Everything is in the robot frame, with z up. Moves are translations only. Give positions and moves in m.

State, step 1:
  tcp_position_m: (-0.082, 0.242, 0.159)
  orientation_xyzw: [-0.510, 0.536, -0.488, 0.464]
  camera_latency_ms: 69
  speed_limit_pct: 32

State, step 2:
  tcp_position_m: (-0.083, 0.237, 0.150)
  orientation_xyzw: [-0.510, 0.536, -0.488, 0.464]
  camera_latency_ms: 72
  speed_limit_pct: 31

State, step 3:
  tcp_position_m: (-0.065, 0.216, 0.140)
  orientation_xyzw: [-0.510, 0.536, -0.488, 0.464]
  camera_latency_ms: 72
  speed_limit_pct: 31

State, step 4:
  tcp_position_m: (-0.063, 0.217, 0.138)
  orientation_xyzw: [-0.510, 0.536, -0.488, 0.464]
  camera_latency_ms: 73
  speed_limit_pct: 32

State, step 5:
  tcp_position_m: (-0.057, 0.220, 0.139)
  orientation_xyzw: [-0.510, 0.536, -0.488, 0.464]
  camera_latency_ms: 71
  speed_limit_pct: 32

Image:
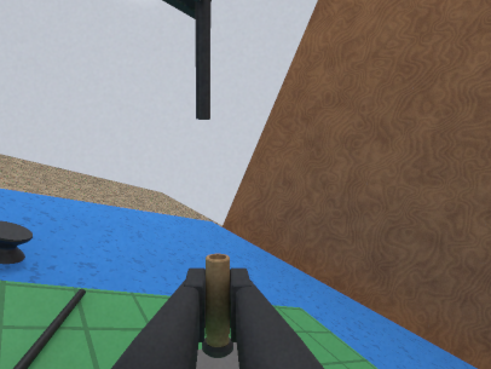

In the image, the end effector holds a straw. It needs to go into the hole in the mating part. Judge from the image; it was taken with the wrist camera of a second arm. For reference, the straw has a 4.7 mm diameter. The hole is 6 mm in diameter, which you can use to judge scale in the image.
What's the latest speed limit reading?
32%
